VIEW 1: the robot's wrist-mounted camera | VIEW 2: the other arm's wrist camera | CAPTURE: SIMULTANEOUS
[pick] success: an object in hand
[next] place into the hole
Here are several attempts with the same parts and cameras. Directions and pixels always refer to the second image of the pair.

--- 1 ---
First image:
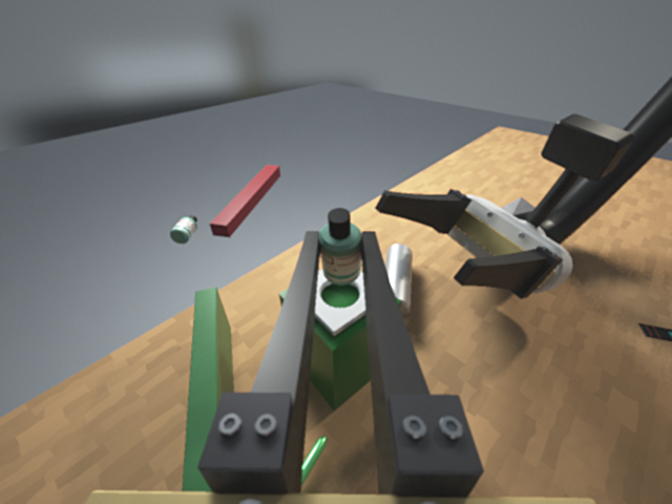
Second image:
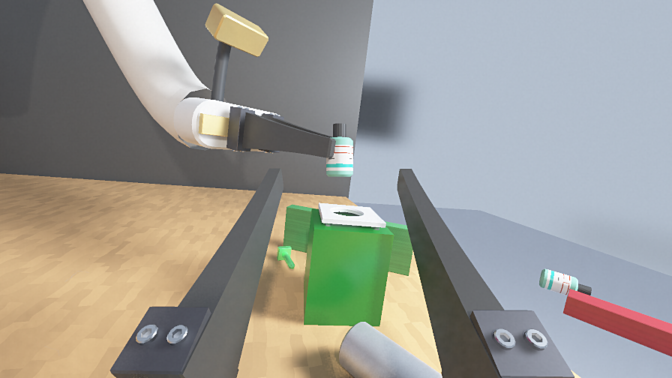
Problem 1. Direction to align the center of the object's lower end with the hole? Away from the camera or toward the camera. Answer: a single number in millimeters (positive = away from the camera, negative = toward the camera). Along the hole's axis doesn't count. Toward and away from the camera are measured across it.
-4.6
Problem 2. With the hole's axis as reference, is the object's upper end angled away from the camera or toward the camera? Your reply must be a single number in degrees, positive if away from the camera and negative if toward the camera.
6.4
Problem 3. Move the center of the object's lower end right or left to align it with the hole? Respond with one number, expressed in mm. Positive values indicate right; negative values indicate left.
10.0
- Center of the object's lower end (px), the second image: [339, 176]
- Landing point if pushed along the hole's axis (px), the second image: [335, 208]

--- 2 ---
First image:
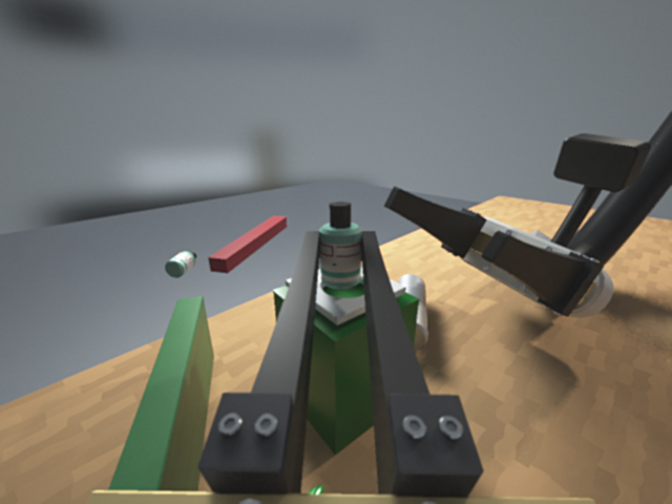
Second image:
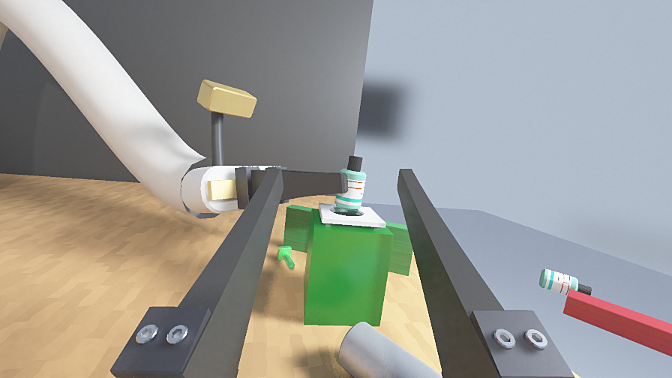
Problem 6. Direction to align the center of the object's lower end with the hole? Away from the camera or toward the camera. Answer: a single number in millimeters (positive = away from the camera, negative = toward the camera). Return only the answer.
-3.1
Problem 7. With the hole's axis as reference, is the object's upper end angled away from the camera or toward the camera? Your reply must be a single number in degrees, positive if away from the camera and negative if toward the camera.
-0.6
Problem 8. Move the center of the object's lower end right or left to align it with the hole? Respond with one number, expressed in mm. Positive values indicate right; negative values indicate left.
0.2
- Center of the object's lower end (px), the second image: [347, 207]
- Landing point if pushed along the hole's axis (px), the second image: [346, 210]

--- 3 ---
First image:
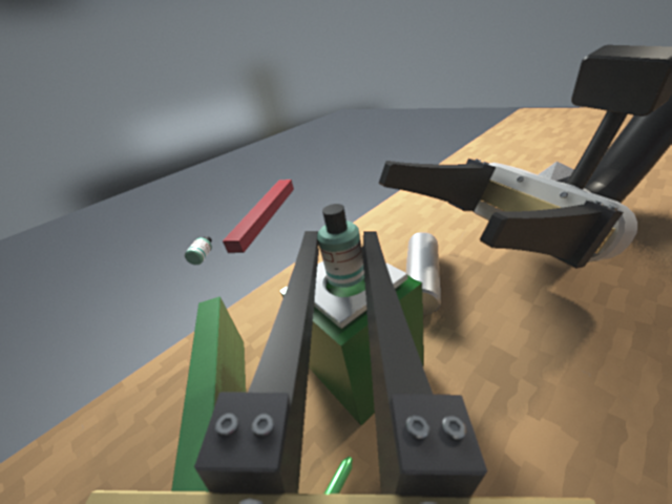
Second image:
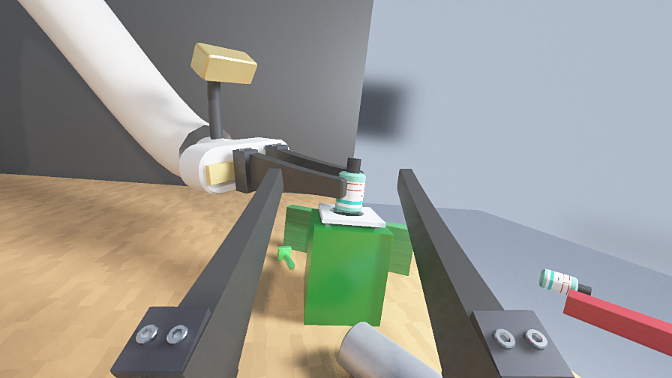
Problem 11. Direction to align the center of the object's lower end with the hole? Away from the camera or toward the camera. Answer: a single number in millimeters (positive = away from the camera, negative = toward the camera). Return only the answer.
0.3
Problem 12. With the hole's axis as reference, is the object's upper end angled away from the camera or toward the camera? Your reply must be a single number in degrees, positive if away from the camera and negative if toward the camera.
-0.1
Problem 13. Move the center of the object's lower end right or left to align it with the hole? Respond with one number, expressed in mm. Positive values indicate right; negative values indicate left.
-0.8
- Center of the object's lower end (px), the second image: [347, 210]
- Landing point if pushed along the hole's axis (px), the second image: [347, 211]

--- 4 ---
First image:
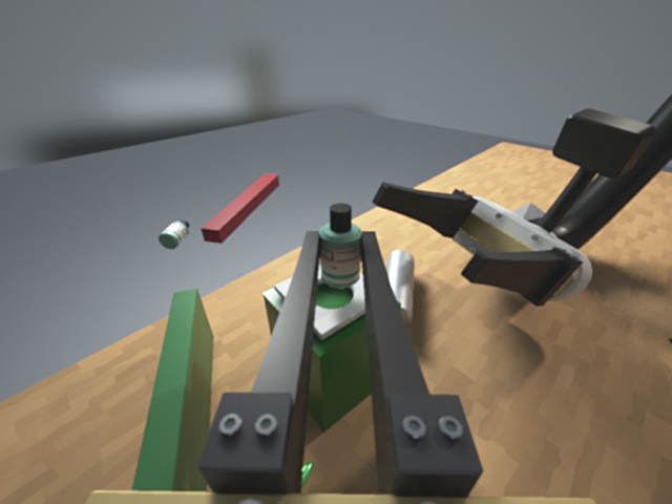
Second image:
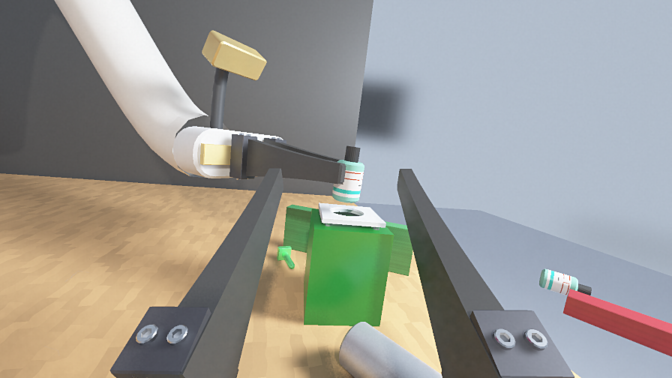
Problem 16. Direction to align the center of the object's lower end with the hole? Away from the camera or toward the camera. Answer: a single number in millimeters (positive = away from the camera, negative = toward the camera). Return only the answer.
4.7
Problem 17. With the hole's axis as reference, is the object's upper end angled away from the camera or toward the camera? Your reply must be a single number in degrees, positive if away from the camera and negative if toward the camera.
-0.9
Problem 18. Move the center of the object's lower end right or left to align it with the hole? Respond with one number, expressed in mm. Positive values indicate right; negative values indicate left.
2.7
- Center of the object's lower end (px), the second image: [345, 200]
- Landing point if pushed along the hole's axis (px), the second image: [343, 212]

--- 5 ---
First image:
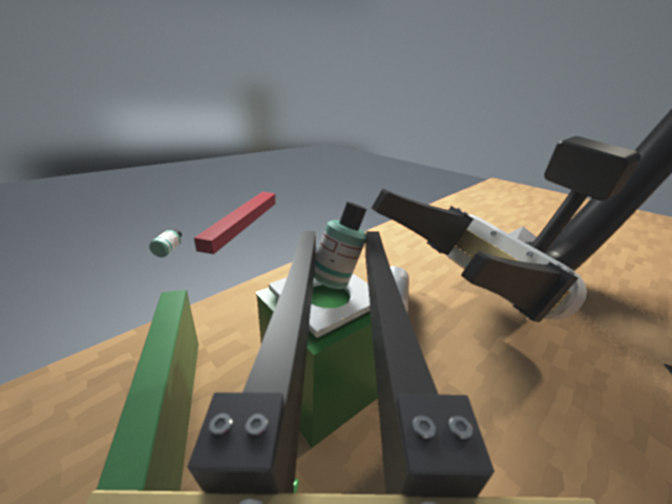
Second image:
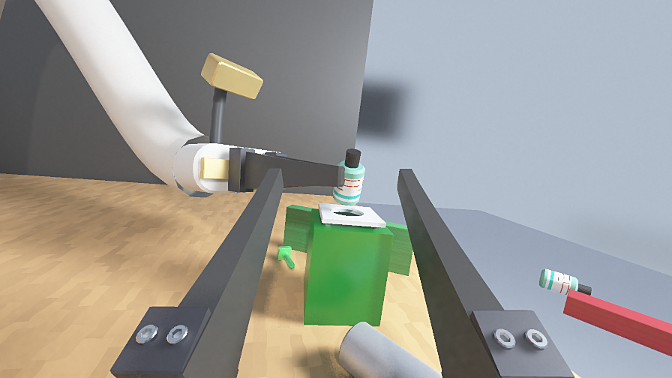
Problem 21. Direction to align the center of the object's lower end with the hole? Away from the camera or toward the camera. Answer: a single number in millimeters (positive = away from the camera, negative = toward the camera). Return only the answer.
-1.3
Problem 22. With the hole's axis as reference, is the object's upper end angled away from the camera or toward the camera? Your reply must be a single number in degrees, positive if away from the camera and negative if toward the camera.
-20.9
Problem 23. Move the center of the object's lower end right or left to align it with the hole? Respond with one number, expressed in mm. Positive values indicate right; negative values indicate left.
2.4
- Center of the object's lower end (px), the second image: [345, 199]
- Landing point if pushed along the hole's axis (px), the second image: [344, 210]
